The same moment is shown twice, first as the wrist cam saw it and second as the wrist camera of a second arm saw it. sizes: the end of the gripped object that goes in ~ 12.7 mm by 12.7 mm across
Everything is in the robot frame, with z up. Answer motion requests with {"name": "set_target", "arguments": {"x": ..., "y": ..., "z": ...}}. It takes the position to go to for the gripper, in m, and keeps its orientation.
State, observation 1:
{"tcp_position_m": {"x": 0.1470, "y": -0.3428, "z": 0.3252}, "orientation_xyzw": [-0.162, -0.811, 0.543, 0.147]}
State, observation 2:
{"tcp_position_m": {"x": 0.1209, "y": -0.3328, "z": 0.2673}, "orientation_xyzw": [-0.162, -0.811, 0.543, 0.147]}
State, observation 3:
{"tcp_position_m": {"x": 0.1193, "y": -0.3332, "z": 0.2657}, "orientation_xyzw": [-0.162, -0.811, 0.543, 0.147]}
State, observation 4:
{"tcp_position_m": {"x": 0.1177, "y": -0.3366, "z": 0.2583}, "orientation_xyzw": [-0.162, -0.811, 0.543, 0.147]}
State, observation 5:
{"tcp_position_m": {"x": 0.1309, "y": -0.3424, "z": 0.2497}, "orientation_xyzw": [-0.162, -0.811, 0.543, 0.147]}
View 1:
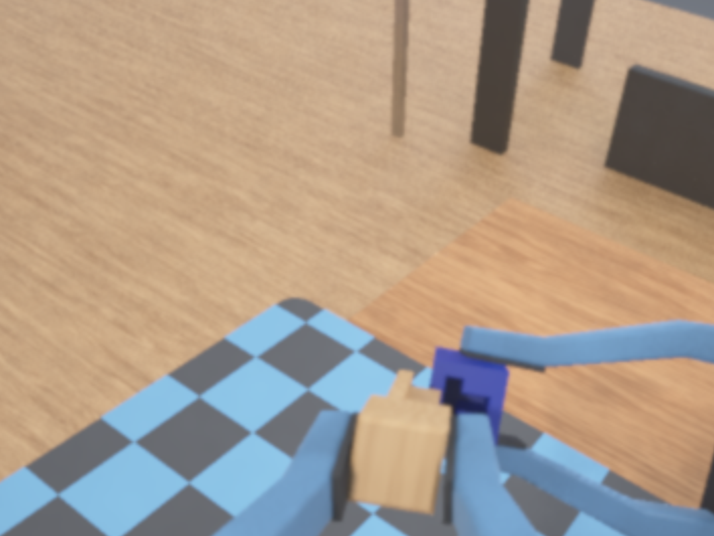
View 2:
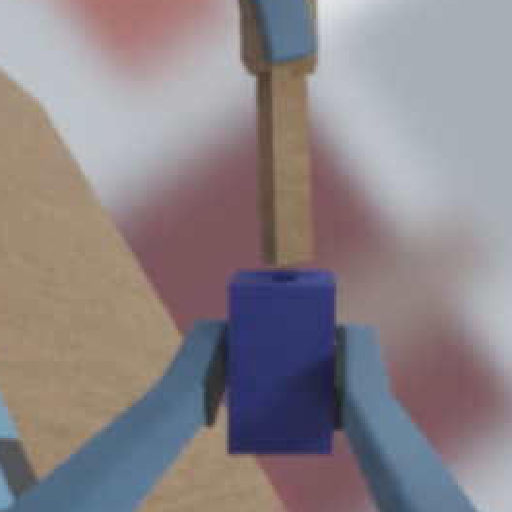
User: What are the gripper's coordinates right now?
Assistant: {"x": 0.1309, "y": -0.3424, "z": 0.2497}
